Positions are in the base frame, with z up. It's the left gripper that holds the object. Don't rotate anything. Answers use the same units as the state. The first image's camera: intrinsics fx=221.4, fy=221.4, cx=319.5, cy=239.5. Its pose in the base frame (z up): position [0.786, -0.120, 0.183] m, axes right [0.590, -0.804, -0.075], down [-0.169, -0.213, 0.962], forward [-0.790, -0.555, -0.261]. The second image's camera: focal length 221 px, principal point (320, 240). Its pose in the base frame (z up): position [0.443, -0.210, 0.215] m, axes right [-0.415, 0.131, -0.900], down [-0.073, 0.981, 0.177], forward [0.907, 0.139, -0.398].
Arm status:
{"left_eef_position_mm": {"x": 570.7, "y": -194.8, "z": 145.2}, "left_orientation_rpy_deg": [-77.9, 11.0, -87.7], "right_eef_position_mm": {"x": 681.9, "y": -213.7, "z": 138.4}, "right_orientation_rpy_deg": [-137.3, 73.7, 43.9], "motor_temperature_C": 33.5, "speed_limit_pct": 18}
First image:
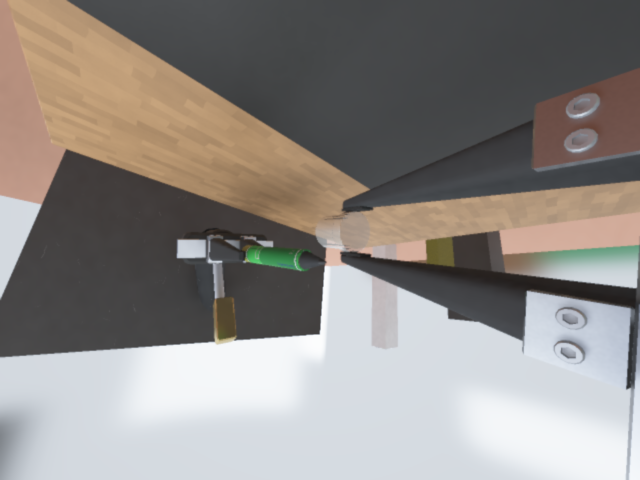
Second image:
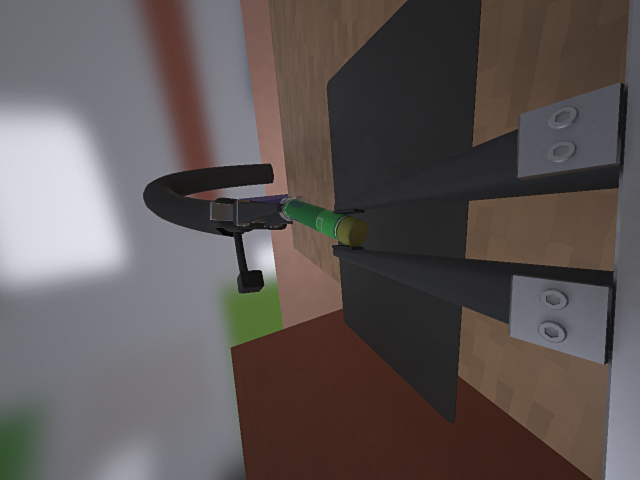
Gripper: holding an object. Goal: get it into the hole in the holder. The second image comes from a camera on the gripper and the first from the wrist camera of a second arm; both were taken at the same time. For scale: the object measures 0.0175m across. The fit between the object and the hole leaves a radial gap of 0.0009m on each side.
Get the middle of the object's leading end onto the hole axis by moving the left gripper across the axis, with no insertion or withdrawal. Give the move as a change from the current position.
{"x": 4.6, "y": 4.1, "z": -21.8}

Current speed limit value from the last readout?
18%
